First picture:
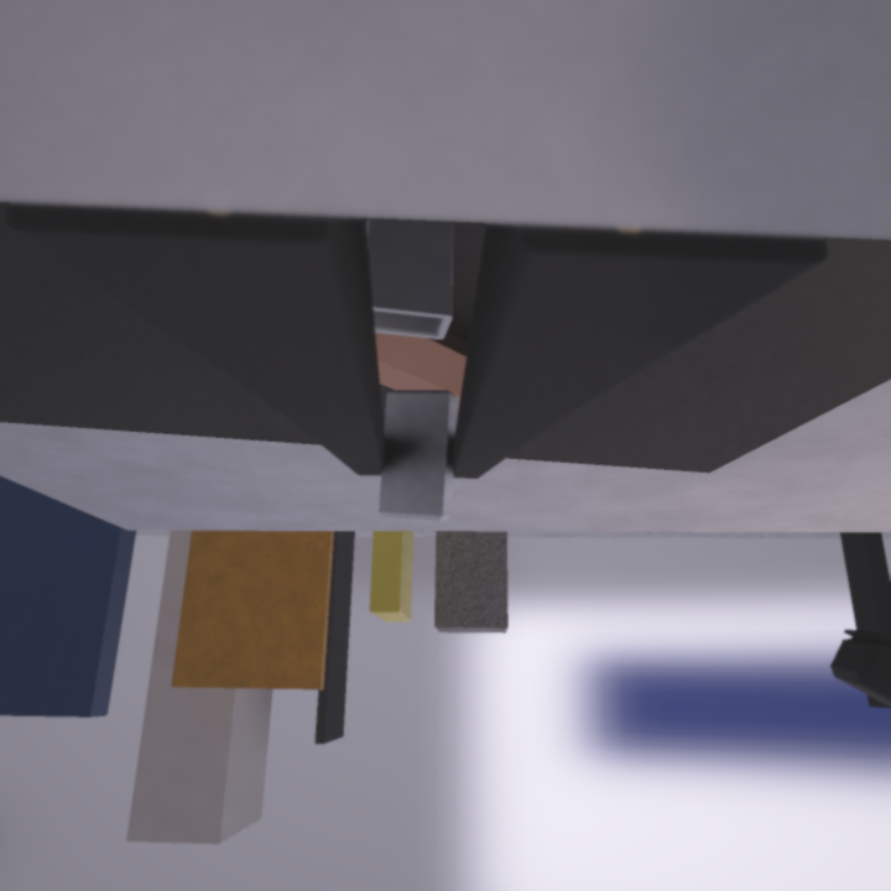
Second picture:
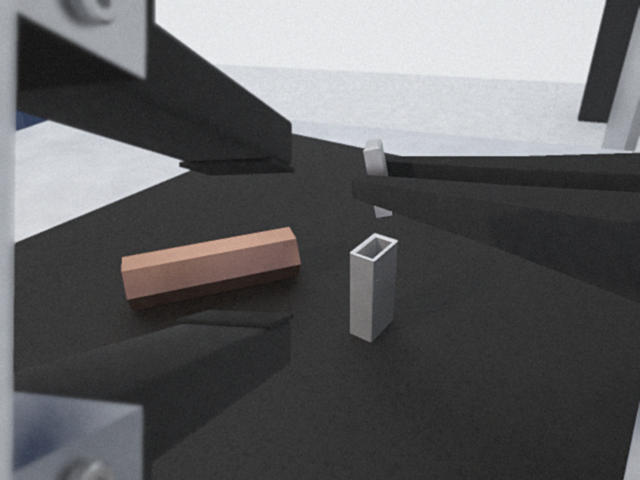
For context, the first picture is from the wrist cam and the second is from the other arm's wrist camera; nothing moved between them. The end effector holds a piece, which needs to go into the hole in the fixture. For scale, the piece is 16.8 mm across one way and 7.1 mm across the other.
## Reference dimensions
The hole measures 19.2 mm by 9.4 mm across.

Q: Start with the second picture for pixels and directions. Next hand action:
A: Tilt the piece's back end 12° to the right and 7° nearer to the camera, pivoting on its leading end. Twist it 28° clockwise, as seen from its back end. Shift the piece 5 mm to the left and 7 mm further from the camera. Then guide it straight in.
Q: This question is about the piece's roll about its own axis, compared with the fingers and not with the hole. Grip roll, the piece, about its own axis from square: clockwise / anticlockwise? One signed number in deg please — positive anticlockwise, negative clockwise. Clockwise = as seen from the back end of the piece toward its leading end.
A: 20
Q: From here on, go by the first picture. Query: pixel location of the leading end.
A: [422, 391]
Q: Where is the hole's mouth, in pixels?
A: [405, 323]
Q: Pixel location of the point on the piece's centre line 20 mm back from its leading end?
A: [418, 469]
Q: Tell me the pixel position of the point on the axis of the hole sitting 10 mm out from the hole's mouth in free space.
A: [404, 356]
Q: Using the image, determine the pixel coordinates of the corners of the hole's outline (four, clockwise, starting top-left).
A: [372, 311], [443, 319], [436, 335], [369, 328]
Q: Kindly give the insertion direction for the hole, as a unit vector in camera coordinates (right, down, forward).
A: [0.01, -0.95, 0.32]
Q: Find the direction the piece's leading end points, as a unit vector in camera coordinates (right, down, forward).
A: [0.06, -0.99, 0.08]
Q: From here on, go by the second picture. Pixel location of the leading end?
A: [385, 212]
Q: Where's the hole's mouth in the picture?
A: [374, 246]
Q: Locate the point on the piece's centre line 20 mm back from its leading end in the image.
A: [377, 170]
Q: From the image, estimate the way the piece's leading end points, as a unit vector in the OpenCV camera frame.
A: [0.22, 0.91, 0.36]
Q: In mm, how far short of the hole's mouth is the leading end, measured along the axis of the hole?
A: 23 mm
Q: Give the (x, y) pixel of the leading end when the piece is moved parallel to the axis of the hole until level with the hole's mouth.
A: [383, 254]
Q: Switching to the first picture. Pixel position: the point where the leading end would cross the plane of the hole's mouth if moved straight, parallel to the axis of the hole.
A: [425, 312]
